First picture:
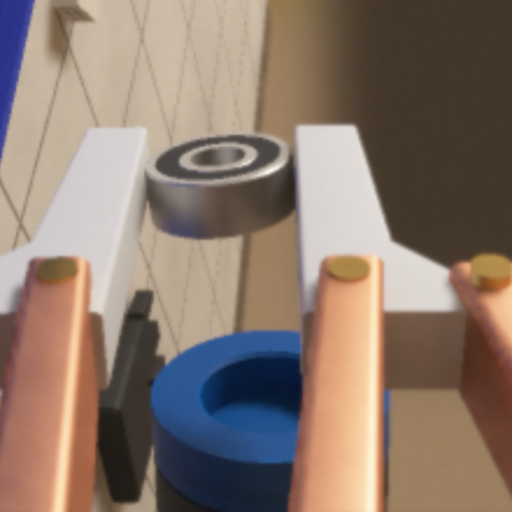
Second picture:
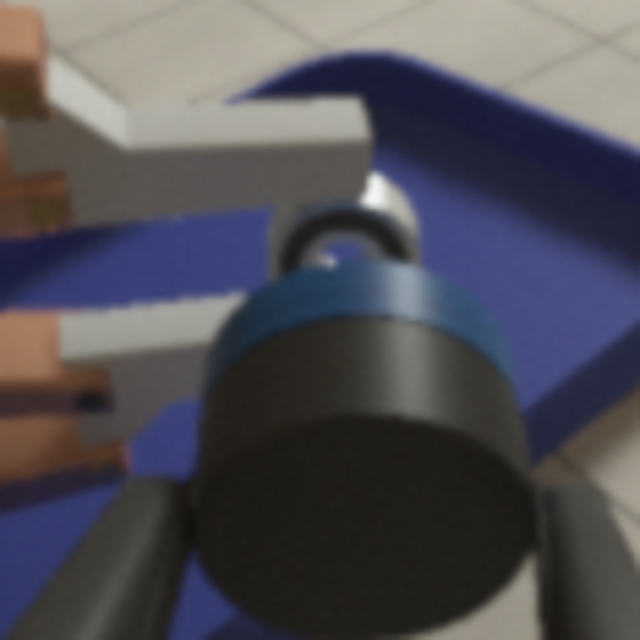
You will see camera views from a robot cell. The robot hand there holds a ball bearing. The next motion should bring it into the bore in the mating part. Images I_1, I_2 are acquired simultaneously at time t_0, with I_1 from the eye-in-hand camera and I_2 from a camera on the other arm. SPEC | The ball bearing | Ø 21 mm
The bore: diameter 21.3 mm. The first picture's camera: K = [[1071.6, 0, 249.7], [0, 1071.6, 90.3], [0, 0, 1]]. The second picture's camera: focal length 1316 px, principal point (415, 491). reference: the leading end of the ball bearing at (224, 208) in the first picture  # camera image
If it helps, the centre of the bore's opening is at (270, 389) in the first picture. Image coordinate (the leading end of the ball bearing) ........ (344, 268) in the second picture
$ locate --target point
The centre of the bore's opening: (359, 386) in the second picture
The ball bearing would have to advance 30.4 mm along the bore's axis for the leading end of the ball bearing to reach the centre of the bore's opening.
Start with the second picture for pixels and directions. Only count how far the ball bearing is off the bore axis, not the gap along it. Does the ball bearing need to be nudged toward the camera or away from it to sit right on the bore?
Toward it
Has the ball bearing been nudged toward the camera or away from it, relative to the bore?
Away from it
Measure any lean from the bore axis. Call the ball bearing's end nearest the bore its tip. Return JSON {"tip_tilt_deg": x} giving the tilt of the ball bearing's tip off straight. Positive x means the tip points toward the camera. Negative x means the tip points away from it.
{"tip_tilt_deg": 5}
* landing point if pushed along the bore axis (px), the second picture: (348, 425)
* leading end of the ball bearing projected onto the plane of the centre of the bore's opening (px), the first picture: (228, 394)
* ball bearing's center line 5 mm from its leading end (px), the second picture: (343, 248)
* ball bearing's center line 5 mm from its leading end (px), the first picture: (220, 175)
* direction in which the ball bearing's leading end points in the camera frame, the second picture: [0.05, 0.67, -0.74]
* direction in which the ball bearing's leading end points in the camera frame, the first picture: [0.10, 0.95, 0.28]
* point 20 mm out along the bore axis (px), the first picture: (268, 269)
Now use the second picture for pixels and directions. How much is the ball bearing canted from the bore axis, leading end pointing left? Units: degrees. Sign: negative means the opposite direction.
0
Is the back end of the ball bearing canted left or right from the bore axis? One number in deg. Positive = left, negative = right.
0
